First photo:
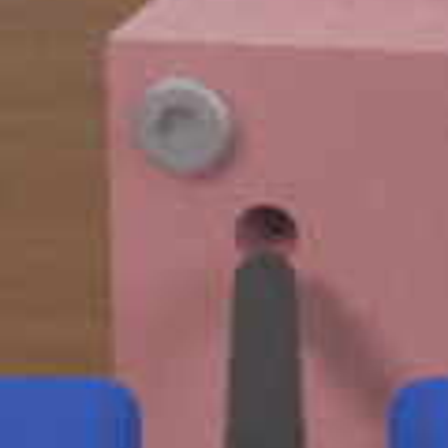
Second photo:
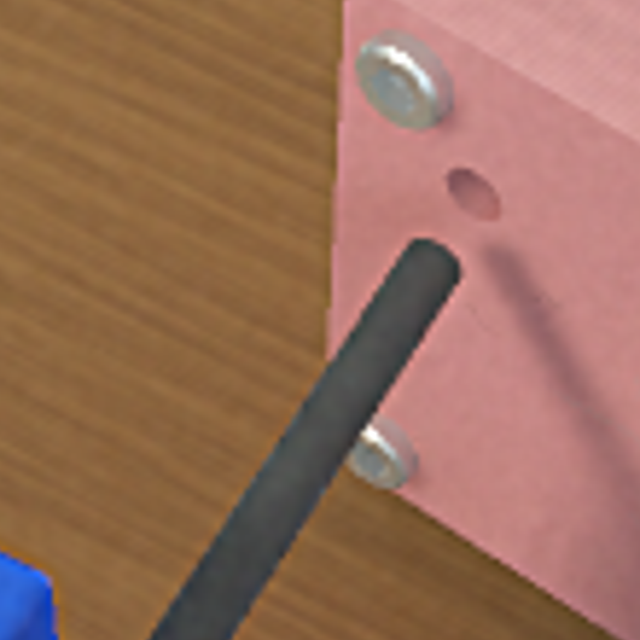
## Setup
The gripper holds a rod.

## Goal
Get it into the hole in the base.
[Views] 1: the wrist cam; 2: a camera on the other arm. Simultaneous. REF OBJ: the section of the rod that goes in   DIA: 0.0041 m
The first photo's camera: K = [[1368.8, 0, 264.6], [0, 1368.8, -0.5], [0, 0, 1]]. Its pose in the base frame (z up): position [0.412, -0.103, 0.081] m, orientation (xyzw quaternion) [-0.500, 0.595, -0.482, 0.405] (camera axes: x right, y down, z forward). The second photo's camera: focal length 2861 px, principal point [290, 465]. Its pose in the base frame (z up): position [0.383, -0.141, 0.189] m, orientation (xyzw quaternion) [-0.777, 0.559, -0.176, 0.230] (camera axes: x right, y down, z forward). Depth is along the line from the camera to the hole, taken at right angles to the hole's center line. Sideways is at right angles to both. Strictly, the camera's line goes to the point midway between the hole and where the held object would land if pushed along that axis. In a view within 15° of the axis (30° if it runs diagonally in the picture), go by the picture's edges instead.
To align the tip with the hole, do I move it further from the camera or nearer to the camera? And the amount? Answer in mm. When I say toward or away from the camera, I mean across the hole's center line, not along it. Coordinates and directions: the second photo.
0.6 mm nearer
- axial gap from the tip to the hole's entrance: 5.3 mm
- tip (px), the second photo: [434, 261]
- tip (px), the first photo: [265, 281]
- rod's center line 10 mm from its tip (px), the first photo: [265, 353]
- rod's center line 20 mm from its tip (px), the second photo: [285, 491]
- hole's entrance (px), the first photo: [266, 235]
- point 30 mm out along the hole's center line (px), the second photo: [177, 499]
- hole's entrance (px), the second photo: [473, 194]
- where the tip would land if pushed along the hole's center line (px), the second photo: [483, 210]
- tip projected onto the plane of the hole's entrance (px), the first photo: [278, 250]

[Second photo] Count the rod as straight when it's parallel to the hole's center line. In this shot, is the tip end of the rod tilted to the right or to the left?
It's tilted to the left.
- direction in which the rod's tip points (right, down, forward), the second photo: [0.47, -0.73, 0.50]

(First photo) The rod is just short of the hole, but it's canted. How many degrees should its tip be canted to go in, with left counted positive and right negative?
-9°

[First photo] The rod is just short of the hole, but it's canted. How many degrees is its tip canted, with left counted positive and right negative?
+9°
